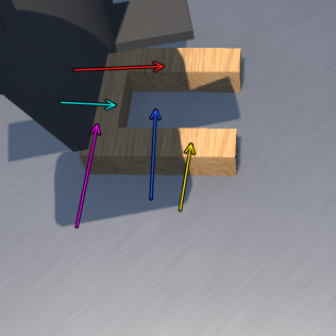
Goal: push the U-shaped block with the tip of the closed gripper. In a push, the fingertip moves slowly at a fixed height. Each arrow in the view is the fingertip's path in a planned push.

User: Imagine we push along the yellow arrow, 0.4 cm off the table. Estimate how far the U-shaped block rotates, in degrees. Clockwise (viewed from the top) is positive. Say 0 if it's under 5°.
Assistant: -16
